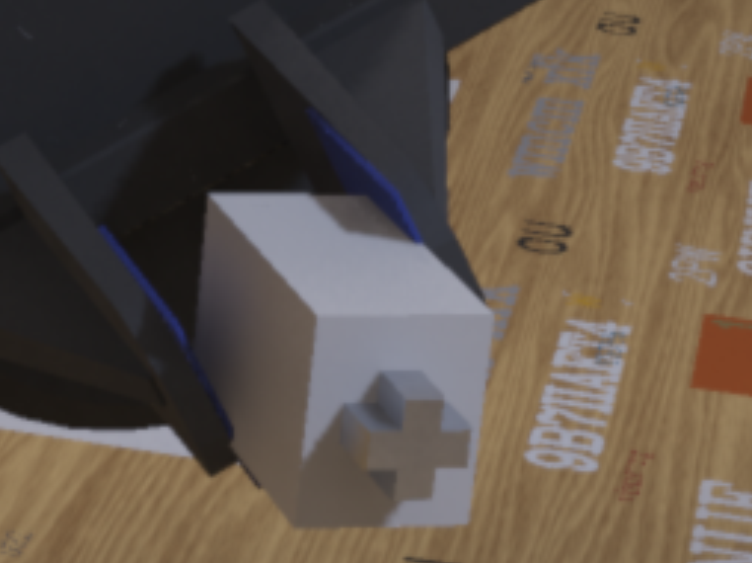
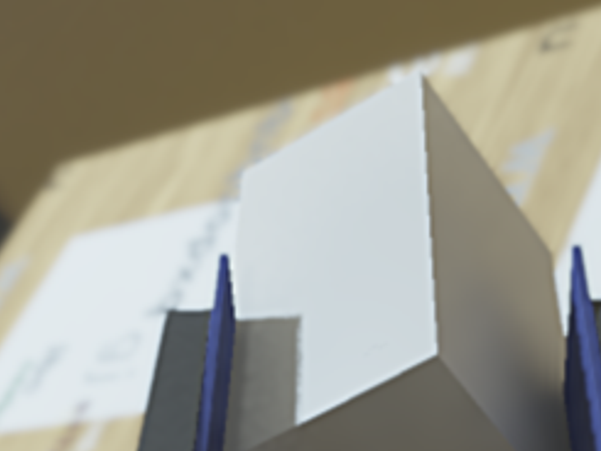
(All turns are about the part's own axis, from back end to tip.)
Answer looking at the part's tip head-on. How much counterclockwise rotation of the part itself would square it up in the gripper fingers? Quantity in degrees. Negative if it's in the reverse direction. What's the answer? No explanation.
32
